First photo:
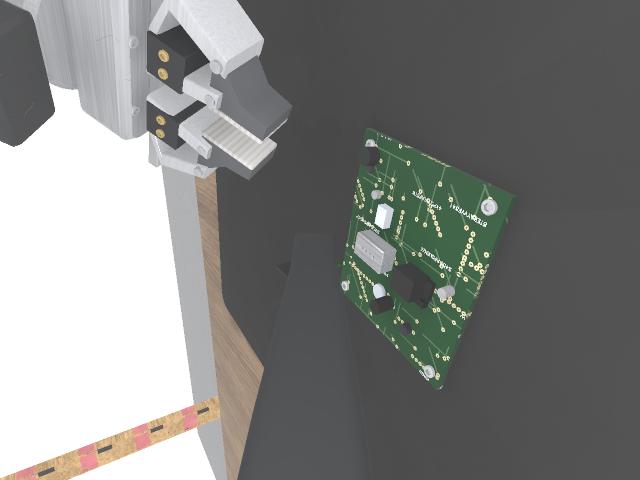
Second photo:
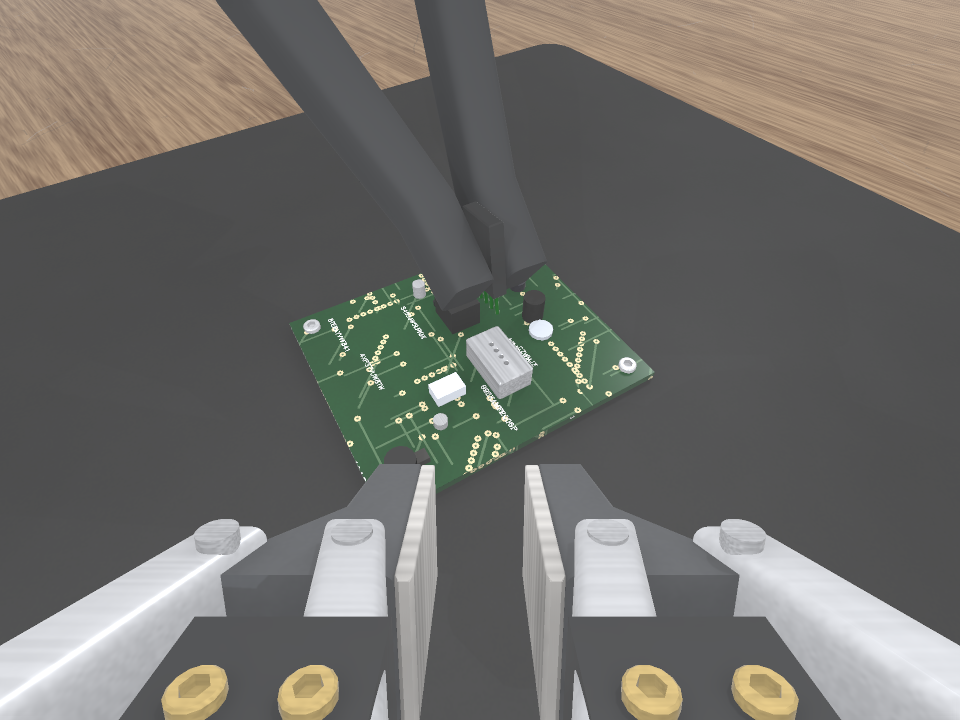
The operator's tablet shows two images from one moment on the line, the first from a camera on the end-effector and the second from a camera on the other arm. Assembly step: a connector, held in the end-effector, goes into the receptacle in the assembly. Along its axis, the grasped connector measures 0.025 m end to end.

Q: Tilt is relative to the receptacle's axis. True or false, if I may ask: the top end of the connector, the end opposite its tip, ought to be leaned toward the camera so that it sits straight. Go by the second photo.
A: True
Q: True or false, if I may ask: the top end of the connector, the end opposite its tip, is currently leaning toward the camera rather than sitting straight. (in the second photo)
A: False
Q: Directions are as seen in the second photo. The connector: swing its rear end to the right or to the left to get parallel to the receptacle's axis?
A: Right
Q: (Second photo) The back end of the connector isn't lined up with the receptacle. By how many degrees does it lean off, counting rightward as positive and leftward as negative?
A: -4°
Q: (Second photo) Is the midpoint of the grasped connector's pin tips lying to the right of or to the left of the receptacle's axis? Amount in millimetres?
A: Left, 2.9 mm
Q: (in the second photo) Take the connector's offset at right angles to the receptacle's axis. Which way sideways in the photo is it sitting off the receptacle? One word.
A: left
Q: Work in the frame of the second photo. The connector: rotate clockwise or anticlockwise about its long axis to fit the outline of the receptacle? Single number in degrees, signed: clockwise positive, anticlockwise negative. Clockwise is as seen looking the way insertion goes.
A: 0
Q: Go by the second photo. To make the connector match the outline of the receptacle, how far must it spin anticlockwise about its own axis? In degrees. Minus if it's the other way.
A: 0
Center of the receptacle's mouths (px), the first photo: (367, 252)
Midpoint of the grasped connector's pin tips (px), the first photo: (336, 259)
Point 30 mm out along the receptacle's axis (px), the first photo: (305, 267)
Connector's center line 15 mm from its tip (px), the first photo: (305, 270)
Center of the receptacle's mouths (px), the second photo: (498, 353)
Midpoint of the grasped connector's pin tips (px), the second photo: (489, 304)
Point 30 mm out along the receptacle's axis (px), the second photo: (502, 268)
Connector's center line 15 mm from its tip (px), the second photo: (485, 252)
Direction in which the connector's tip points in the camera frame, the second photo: [0.07, 0.71, 0.71]
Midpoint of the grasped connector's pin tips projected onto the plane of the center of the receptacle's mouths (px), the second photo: (488, 351)
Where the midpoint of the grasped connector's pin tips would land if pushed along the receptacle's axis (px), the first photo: (371, 251)
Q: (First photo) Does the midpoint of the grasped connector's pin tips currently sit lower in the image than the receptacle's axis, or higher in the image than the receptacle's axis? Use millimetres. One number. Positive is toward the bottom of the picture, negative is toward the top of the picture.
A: -0.3
